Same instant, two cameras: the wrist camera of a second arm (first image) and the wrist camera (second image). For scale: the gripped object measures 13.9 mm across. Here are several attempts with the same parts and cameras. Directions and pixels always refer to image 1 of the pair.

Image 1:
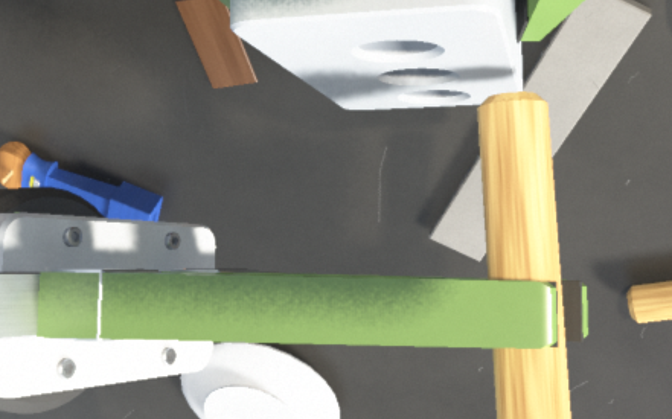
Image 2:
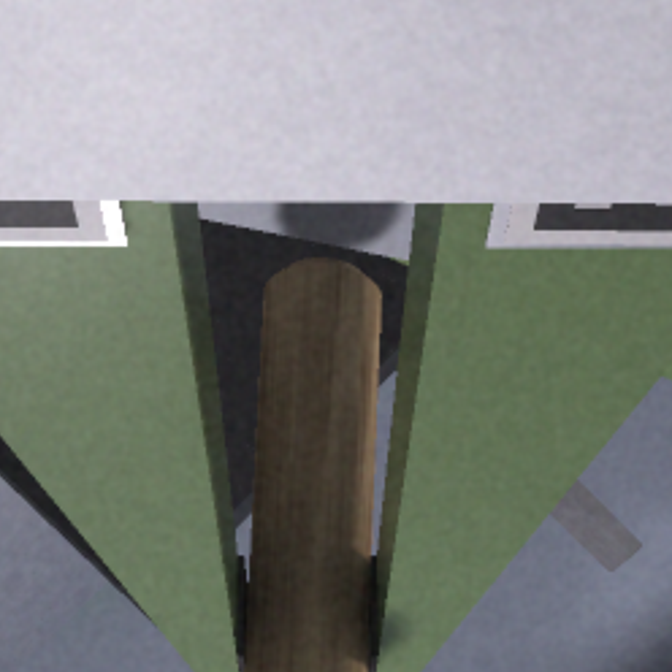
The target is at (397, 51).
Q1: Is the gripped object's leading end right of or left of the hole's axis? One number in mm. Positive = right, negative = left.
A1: 21
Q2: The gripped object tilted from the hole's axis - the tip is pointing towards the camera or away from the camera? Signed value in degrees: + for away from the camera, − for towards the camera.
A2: -1

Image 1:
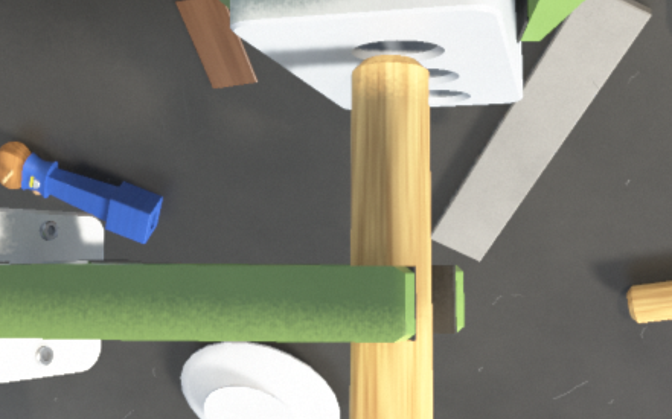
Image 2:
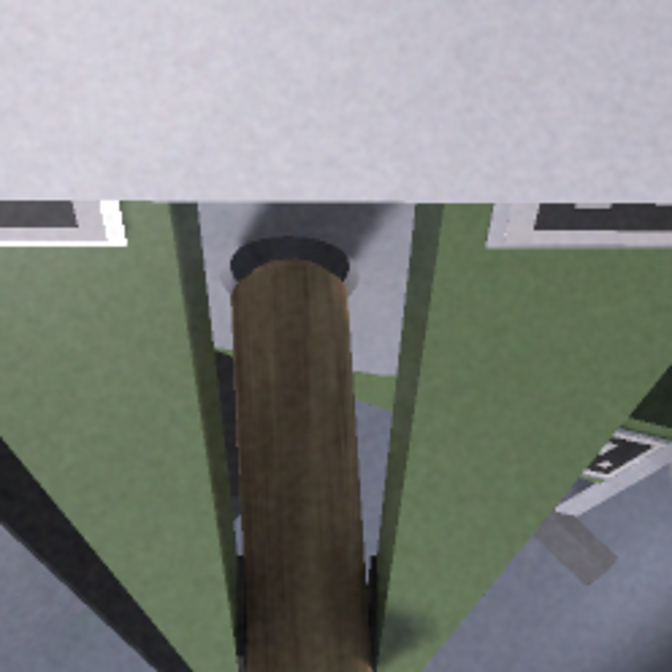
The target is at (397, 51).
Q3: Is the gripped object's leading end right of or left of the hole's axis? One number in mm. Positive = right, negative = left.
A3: -1
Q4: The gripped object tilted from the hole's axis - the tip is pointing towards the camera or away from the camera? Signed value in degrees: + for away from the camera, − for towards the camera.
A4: 3

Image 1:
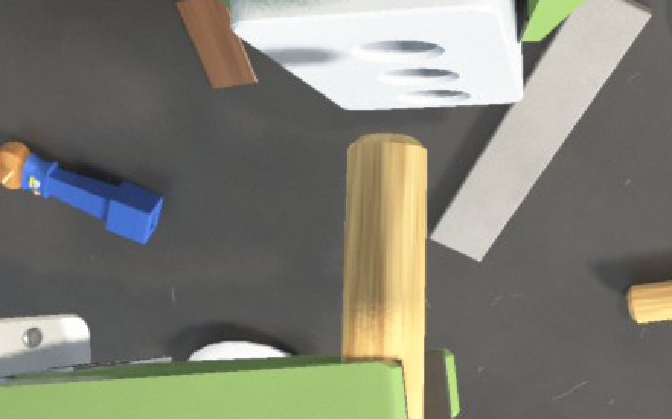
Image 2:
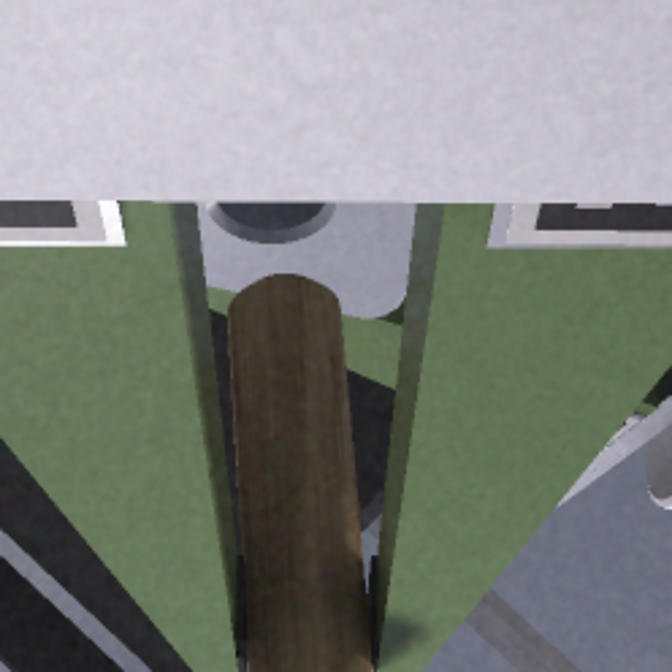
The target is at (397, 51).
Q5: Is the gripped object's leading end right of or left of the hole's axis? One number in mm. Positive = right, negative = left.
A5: -2
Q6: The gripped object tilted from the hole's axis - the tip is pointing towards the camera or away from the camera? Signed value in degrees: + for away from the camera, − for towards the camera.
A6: 3

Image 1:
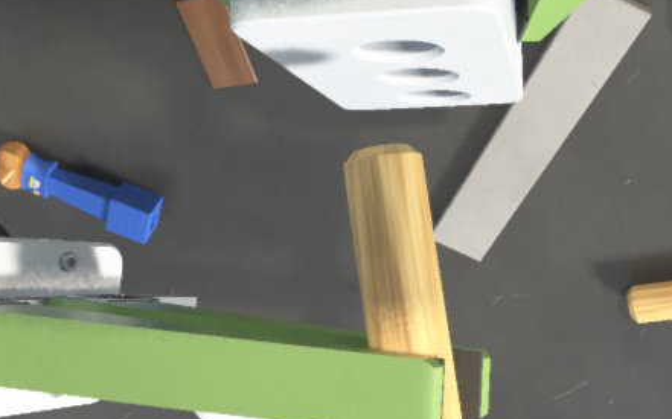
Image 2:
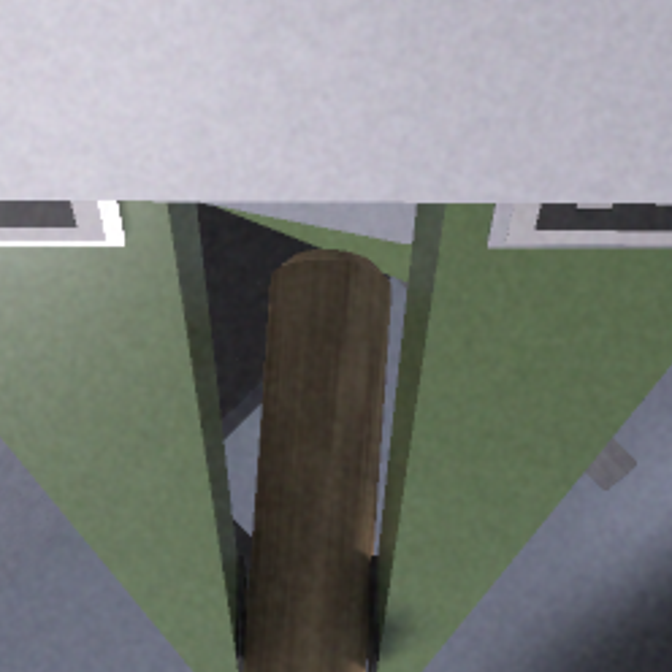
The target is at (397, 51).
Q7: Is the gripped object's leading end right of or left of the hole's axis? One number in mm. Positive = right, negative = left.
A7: -3
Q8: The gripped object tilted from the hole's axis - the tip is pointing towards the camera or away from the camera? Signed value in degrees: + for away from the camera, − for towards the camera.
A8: 1
